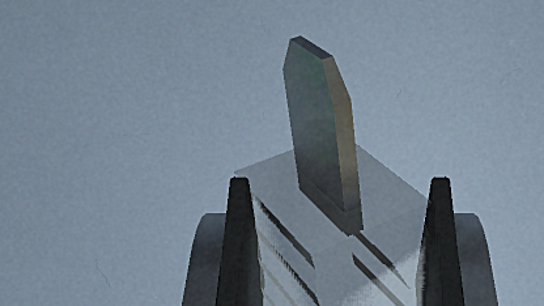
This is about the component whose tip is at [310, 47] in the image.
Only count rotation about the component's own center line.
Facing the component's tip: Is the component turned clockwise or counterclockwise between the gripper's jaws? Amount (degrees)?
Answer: counterclockwise, 30.7°
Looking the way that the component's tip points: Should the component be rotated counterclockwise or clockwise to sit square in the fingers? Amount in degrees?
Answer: counterclockwise, 30.7°
